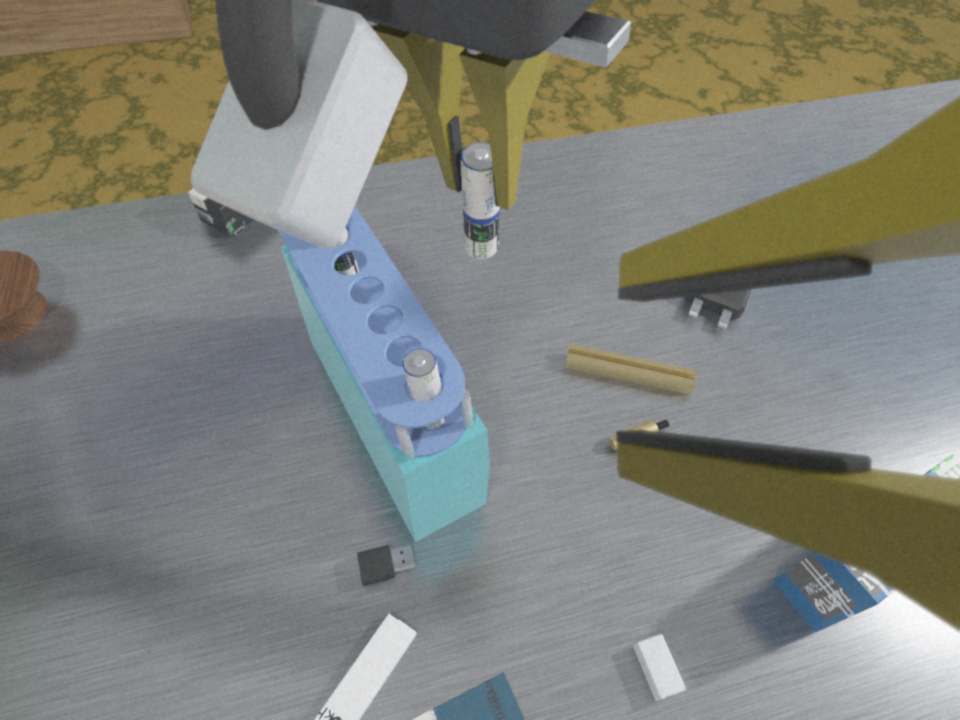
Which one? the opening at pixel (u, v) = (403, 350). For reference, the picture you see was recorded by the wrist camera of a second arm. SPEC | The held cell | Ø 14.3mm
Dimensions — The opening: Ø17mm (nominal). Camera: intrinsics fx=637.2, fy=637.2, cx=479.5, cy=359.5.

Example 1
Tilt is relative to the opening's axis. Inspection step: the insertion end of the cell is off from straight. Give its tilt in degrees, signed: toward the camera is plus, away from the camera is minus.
-3°
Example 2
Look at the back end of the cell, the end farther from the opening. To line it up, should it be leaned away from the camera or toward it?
Away
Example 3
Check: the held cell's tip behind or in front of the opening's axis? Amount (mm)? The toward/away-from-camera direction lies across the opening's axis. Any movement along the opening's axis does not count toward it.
Behind, 18.2 mm
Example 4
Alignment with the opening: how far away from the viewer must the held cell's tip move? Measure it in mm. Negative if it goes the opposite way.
-18.2
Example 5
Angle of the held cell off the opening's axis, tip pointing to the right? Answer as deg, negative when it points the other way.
-2
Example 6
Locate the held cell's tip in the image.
(481,245)
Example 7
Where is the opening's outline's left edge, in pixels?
(385,353)
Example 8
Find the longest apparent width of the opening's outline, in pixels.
37 px
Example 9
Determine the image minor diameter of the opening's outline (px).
30 px
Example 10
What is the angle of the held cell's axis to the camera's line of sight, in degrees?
39°
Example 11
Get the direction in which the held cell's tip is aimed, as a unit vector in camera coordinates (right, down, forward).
[0.00, 0.48, 0.88]
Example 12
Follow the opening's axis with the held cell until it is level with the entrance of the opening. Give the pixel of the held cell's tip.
(484,306)
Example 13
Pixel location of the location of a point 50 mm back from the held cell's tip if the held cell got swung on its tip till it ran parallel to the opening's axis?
(475,150)
